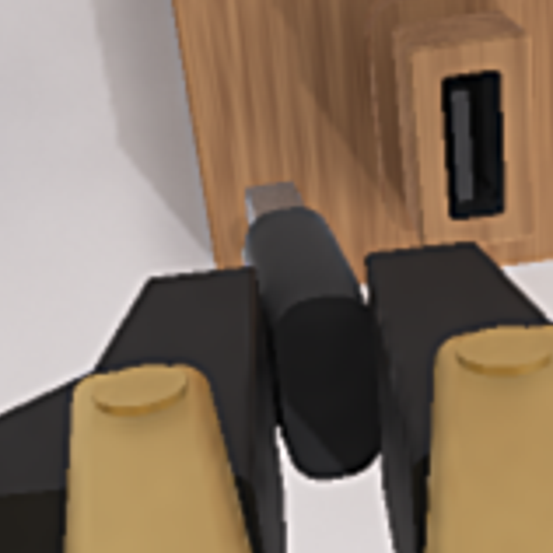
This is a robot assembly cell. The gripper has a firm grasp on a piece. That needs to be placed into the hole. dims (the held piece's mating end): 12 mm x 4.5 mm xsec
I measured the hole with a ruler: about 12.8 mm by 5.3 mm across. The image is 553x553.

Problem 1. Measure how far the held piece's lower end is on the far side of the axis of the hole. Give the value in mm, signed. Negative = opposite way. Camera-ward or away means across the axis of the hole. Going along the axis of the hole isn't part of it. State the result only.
2.8
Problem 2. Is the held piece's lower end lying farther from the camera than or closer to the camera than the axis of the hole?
Farther
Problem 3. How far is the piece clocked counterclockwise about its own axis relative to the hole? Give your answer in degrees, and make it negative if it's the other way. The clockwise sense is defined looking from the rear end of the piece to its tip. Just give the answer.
-1
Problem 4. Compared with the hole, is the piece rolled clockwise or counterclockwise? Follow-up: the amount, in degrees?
1° clockwise
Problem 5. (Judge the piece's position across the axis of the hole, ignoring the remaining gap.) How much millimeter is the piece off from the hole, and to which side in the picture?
19.2 mm to the left
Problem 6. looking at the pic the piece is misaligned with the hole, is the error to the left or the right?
to the left
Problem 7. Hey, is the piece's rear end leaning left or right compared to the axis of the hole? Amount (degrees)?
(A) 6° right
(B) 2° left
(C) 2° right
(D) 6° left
A
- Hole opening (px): (474, 147)
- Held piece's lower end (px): (276, 249)
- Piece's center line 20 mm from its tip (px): (306, 328)
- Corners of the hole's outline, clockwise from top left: (439, 76), (501, 68), (506, 214), (448, 222)
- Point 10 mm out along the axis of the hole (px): (493, 177)
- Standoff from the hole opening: 1.6 mm
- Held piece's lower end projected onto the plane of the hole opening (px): (276, 243)
